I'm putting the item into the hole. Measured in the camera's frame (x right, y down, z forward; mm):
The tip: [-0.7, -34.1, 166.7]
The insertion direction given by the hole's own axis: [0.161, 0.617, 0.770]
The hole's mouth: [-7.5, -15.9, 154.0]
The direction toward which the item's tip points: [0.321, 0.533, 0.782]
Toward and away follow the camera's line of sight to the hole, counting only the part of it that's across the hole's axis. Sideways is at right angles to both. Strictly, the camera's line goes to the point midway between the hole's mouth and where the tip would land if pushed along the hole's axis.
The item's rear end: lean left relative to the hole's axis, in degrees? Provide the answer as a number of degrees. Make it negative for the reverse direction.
+10

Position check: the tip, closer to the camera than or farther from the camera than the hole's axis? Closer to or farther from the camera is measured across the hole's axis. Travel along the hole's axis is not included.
farther

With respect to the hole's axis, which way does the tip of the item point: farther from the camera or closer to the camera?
farther

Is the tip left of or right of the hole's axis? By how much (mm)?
right, 10.8 mm
